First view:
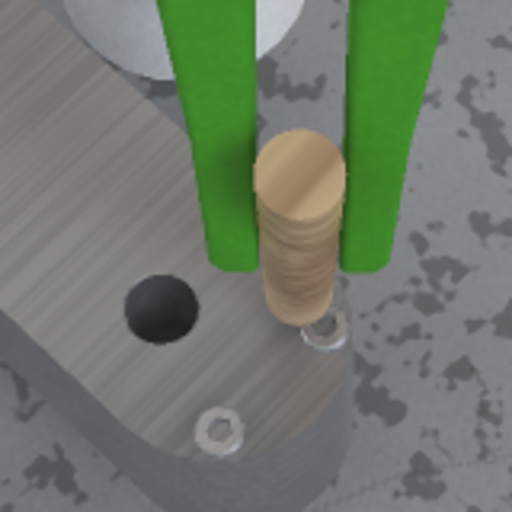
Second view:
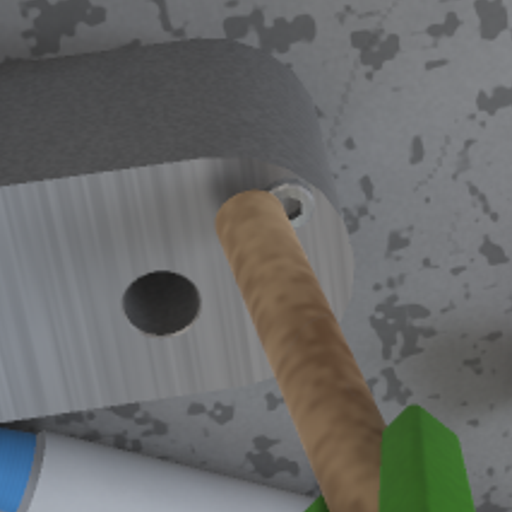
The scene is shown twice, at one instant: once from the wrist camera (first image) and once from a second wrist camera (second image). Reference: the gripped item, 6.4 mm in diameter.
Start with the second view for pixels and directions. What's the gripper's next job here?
Swing the gripped item's tail end 10° to the left and 7° toward the viewer, pivoting on its tip. Move the gripped item 9 mm to the left and 10 mm away from the viewer. Then guide it straight in.
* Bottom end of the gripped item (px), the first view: x=298, y=292
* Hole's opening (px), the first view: x=161, y=308
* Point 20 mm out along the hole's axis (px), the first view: x=141, y=227
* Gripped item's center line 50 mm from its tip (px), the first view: x=299, y=183
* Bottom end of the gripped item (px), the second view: x=249, y=219
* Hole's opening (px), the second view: x=161, y=305
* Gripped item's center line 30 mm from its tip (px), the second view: x=350, y=450
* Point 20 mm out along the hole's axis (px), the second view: x=168, y=435
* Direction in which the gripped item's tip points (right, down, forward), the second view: [-0.30, -0.60, 0.74]
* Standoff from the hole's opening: 3 mm
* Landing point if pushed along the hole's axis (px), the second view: x=247, y=203
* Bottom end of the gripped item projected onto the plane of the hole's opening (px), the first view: x=299, y=303
